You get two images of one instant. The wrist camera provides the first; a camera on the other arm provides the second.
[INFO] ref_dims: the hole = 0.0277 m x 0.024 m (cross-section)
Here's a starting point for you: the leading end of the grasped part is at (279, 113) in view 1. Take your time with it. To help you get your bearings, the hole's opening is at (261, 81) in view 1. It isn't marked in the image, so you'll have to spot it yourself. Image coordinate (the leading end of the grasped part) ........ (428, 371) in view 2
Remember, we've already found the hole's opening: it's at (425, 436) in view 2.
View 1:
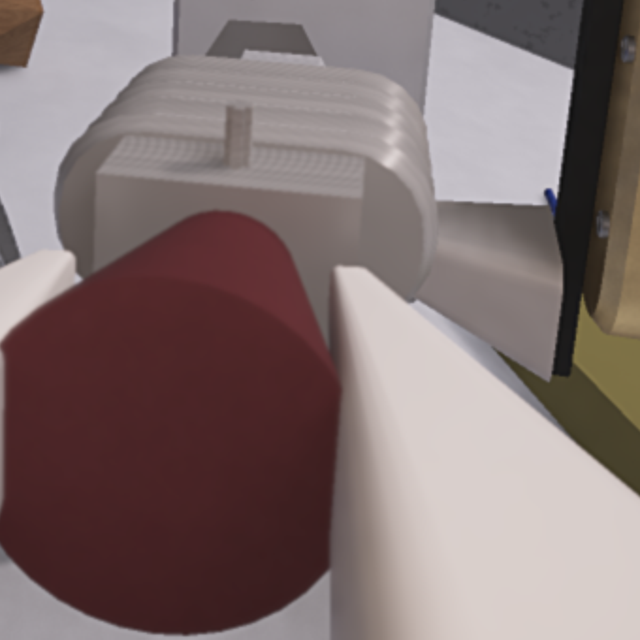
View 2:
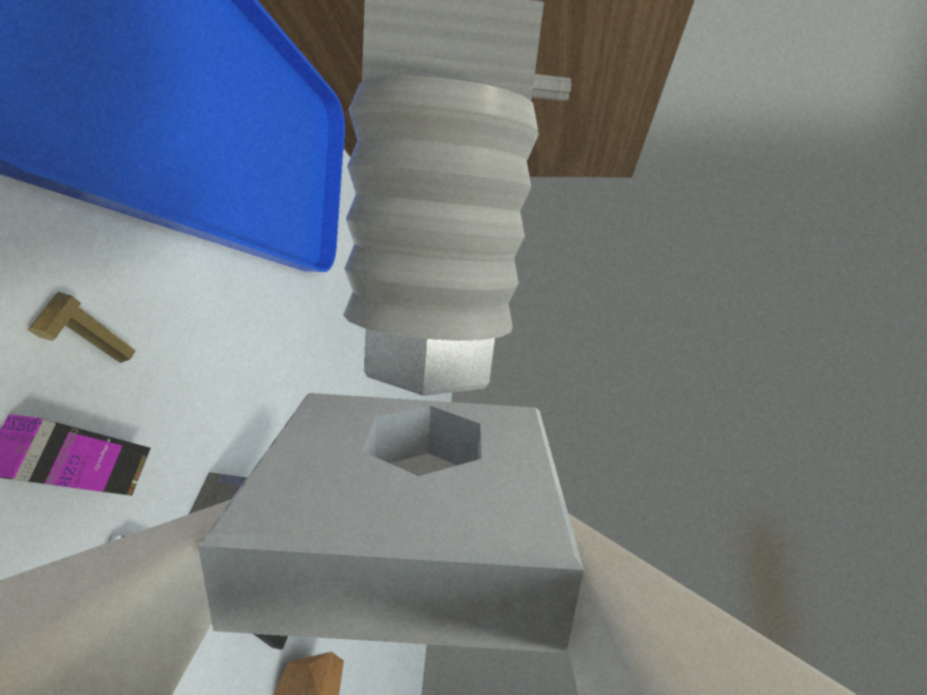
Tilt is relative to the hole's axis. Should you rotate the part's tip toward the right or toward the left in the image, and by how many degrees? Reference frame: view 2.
Toward the right, 2°

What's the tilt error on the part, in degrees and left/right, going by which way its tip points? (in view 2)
2° left

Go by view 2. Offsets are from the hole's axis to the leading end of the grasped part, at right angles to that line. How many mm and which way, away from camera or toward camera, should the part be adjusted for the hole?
4.0 mm away from the camera.

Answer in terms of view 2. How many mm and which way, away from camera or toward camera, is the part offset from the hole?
4.0 mm toward the camera.

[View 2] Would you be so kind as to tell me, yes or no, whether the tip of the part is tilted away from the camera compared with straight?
No

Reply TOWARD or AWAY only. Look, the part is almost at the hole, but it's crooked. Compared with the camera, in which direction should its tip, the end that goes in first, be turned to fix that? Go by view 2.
AWAY
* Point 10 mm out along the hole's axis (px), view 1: (258, 100)
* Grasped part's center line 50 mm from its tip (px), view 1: (233, 250)
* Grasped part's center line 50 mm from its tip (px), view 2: (453, 83)
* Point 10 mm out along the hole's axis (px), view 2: (426, 394)
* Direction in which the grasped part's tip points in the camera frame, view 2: [-0.10, 0.95, 0.28]
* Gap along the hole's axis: 17.1 mm
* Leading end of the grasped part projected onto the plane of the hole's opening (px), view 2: (425, 447)
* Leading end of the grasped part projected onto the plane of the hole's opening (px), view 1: (282, 80)
